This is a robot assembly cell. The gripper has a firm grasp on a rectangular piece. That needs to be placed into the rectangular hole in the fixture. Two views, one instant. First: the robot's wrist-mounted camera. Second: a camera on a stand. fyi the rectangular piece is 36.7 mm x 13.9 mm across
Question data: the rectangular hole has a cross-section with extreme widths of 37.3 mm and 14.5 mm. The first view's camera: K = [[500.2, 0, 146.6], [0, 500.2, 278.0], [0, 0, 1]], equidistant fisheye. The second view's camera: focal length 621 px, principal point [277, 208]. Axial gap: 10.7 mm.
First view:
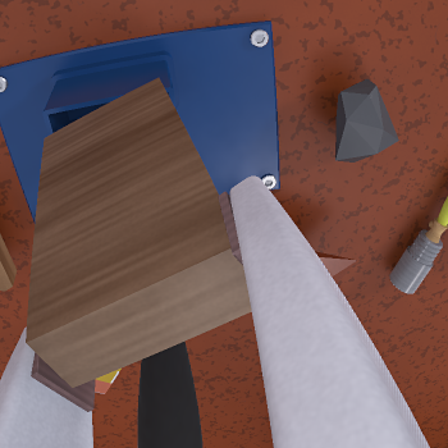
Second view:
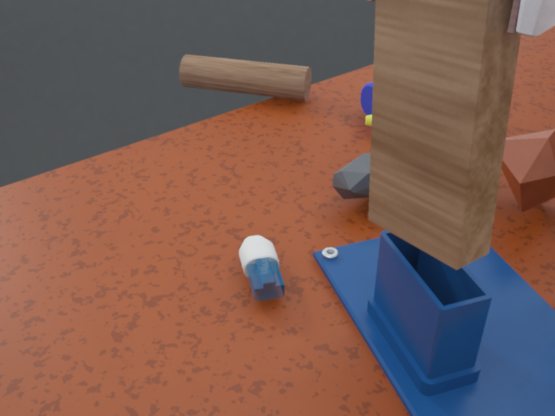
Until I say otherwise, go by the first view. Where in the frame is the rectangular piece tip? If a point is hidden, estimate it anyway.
[111, 126]
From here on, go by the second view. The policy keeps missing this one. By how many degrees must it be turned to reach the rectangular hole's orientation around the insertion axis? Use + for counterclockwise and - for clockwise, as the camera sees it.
-16°
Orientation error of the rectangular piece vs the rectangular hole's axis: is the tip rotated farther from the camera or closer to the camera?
closer
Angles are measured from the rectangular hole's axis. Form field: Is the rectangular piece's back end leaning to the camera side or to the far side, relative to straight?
The back end leans 5° to the far side.
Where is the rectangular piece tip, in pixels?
[425, 235]
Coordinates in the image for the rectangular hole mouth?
[432, 262]
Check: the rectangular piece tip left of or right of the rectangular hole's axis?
left
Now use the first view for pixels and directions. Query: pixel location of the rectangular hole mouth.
[112, 124]
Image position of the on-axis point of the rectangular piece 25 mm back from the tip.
[119, 165]
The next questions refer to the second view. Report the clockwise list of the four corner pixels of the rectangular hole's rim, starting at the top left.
[385, 233], [423, 225], [486, 295], [443, 306]
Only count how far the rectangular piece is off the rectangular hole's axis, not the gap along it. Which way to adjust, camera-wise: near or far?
Far.
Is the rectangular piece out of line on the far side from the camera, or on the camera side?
On the camera side, 1 mm.
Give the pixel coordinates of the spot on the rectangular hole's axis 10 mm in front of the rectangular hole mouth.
[437, 237]
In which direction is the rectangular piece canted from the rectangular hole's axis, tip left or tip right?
right
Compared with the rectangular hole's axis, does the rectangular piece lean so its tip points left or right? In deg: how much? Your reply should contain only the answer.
3° right
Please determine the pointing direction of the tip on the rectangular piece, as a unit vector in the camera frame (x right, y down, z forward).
[0.04, 0.88, 0.48]
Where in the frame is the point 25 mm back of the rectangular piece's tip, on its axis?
[431, 161]
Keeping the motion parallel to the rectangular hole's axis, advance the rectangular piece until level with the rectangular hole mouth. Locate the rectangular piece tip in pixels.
[421, 262]
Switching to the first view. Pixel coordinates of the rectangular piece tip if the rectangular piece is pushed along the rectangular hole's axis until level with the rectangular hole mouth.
[113, 113]
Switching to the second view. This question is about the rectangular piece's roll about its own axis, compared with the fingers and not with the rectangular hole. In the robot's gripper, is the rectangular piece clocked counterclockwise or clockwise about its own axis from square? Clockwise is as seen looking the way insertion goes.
clockwise
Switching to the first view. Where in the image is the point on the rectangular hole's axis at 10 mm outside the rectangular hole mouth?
[110, 137]
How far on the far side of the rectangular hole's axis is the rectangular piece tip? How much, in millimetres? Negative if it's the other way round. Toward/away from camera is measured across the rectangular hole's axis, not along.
-4
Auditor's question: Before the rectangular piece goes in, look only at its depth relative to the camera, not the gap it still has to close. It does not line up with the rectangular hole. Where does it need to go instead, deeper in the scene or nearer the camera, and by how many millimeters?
Deeper in the scene, 4 mm
